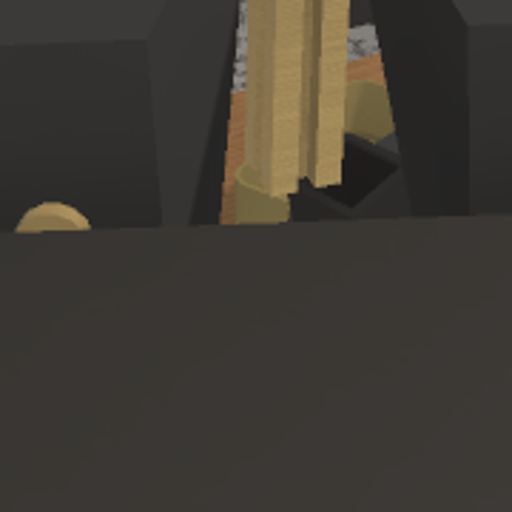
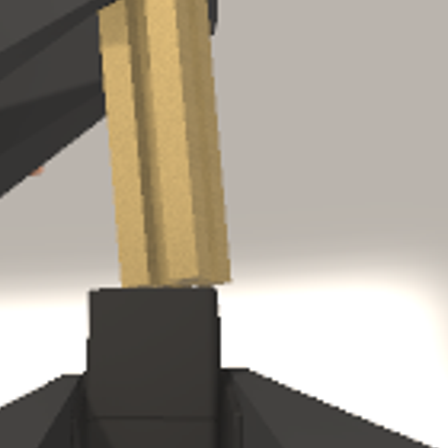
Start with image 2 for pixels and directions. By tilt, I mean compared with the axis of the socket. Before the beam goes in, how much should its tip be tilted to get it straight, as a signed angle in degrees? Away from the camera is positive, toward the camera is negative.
-12°
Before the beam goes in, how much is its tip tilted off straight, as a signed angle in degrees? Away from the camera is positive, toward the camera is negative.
+12°
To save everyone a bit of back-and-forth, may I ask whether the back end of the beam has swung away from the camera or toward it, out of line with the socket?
Toward
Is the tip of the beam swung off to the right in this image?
Yes.
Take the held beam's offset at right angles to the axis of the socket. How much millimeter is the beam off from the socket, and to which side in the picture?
4 mm to the right
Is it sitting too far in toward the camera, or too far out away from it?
Too far out away from it
